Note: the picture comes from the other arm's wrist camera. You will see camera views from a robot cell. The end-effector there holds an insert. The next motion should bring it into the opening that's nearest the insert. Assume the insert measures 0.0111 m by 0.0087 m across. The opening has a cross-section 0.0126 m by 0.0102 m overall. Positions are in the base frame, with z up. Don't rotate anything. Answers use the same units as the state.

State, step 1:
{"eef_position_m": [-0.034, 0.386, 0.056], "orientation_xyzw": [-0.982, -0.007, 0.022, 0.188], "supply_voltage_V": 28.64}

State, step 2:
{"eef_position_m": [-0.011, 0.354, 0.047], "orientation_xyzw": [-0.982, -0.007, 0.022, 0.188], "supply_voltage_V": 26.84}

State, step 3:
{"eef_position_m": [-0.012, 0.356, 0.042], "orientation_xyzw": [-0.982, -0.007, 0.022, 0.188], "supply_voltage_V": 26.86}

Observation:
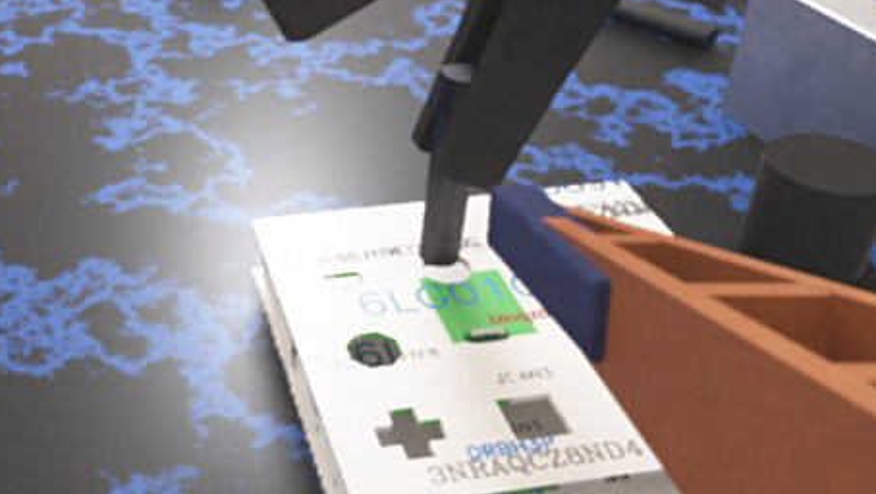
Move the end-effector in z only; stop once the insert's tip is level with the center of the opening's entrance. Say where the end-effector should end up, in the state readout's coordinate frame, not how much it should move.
[-0.012, 0.356, 0.042]
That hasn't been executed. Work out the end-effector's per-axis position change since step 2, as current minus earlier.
[-0.001, 0.002, -0.005]
